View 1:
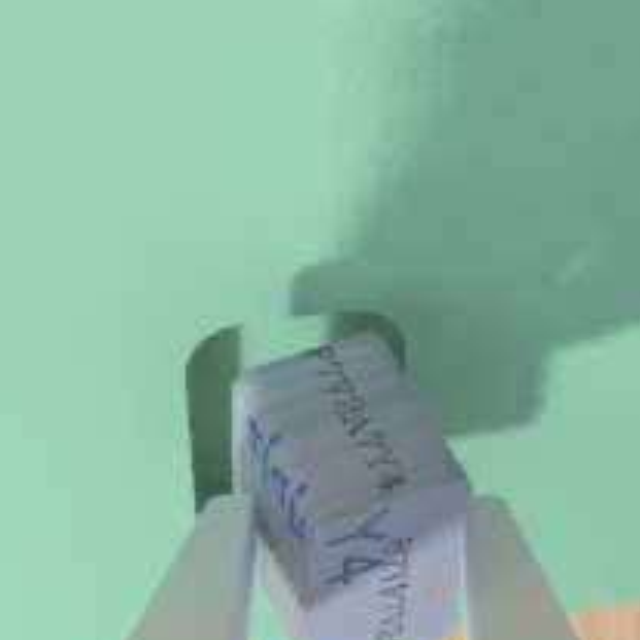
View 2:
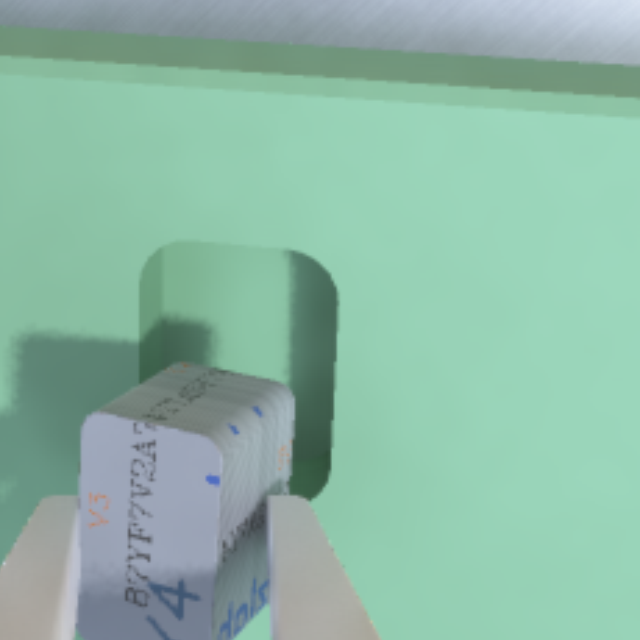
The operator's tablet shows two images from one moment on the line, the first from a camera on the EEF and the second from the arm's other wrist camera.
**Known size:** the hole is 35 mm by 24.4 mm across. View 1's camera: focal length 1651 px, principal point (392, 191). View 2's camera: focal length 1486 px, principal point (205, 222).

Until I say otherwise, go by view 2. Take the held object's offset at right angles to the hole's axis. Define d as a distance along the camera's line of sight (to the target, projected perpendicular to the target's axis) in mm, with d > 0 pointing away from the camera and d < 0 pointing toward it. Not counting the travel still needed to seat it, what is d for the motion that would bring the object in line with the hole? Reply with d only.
-8.2
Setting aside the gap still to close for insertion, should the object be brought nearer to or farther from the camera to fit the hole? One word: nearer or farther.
nearer
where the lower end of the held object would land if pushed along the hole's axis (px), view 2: (238, 442)
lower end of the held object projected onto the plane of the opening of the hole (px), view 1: (291, 379)
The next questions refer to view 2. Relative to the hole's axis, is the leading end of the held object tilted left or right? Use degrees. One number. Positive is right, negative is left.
15
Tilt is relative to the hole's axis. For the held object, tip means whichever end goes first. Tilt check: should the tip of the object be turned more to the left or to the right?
left
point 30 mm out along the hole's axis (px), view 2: (180, 502)
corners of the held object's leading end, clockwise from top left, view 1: (230, 372), (384, 325), (371, 492), (233, 540)
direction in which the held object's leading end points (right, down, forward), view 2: [0.42, -0.18, 0.89]
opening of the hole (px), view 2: (235, 377)
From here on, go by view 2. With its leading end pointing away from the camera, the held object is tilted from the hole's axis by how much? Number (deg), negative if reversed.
3
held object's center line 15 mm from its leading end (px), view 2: (167, 525)
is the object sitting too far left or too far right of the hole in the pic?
too far right
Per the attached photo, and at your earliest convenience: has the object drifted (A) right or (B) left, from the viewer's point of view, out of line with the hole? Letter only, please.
A
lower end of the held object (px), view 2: (224, 479)
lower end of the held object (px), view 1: (306, 436)
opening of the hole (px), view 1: (298, 438)
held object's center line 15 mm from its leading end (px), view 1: (364, 544)
